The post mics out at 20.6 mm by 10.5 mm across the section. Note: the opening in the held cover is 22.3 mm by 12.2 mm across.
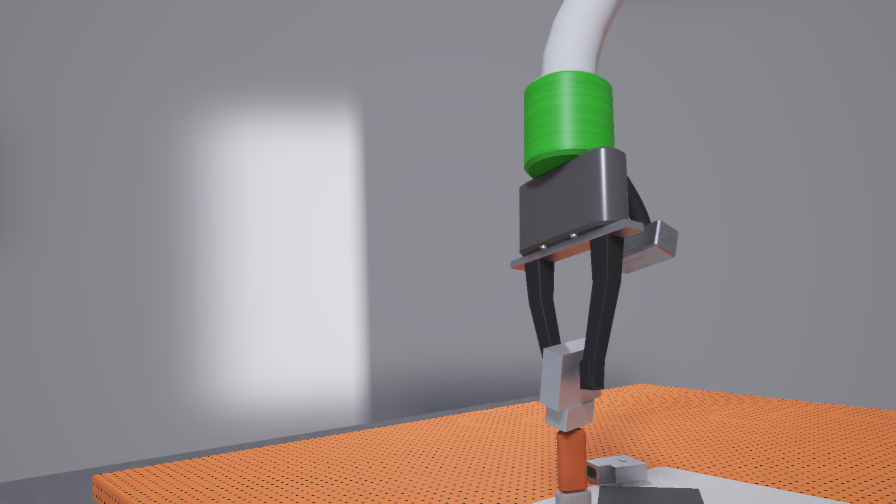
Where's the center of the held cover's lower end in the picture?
[568, 422]

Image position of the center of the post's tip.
[570, 429]

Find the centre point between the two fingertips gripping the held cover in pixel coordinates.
[574, 391]

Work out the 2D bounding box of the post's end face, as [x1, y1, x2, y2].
[559, 428, 582, 431]

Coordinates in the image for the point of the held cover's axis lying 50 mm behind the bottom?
[574, 352]

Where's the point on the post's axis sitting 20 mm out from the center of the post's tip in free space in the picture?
[569, 399]

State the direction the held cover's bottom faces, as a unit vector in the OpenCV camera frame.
[-0.05, 0.98, 0.20]

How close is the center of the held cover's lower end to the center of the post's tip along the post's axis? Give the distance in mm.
4.4 mm

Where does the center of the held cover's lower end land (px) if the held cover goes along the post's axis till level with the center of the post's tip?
[569, 428]

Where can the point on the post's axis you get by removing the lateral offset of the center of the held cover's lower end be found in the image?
[570, 423]

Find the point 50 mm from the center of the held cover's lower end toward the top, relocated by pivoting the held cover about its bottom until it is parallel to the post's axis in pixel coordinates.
[566, 349]

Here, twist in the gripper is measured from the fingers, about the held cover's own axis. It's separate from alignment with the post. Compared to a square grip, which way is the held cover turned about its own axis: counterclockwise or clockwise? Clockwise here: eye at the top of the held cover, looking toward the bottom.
Counterclockwise

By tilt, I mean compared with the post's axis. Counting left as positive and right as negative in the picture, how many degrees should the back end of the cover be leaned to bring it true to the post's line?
6°

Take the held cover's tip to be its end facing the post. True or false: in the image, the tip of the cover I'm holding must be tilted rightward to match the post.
True

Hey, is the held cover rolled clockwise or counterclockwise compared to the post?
Counterclockwise

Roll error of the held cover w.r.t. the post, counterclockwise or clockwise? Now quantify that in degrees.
Counterclockwise, 23°

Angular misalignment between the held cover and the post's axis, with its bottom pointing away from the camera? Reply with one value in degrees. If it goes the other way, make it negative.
13

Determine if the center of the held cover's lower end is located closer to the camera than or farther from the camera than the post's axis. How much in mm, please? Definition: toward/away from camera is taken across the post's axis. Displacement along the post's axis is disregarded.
Hard to tell from this view: somewhere between 3.0 mm closer and 12.0 mm farther. A closer look or another angle would help.

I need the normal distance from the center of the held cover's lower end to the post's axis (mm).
2.7 mm
